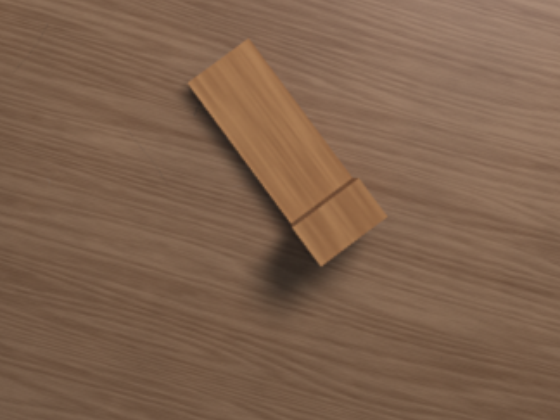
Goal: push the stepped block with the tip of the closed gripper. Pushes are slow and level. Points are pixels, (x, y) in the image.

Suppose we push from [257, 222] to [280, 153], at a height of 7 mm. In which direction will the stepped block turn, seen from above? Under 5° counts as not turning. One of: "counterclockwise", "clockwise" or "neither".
clockwise
